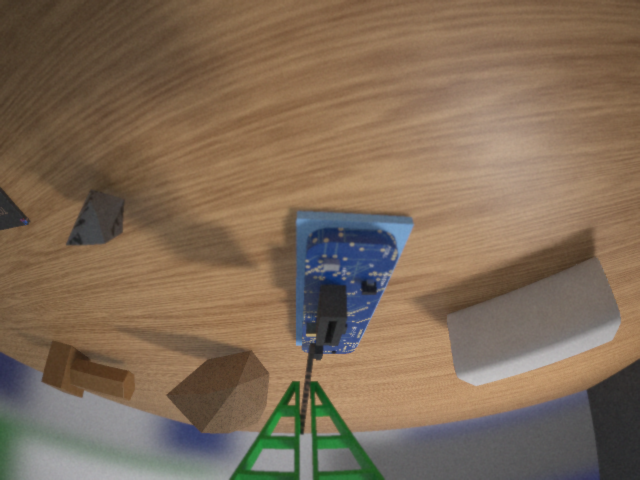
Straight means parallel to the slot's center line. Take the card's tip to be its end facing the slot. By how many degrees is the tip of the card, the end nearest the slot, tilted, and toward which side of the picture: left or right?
7° to the right
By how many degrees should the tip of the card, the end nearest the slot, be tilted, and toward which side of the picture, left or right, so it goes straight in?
7° to the left
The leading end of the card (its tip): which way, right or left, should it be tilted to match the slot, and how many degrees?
Left, 7°
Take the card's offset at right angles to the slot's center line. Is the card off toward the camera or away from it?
toward
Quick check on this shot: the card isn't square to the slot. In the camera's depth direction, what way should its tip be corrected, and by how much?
Away from the camera, 21°
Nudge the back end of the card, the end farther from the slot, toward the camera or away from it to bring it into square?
Toward the camera
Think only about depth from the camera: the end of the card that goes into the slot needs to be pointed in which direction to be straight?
Away from the camera
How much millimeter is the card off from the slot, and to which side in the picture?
6.9 mm to the left
